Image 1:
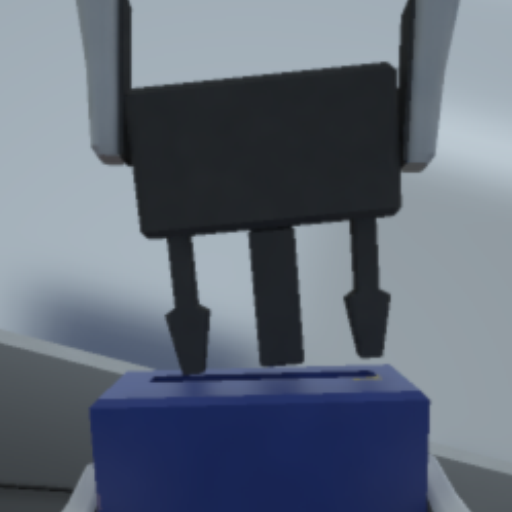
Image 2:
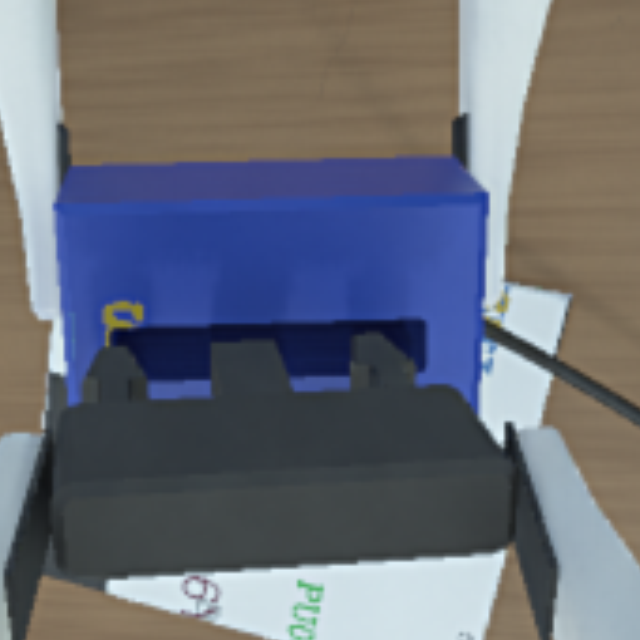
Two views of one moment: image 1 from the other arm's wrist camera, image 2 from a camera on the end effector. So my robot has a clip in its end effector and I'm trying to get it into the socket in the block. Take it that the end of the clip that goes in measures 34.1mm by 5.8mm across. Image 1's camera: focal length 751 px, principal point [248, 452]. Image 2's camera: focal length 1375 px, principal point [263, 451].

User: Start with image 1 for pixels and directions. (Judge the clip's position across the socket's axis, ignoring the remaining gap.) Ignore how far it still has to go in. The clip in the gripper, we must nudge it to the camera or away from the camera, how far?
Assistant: To the camera, 1.1 mm.
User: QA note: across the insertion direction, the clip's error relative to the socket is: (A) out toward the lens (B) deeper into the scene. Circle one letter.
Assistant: B
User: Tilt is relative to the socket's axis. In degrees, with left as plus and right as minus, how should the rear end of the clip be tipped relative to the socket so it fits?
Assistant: -4°
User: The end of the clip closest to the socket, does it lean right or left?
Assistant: It leans right.
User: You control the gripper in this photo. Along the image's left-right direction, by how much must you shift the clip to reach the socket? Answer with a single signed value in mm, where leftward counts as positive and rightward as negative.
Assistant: +3.0 mm
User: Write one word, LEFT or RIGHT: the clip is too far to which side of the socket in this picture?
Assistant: RIGHT
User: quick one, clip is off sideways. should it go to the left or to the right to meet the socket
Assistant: to the left
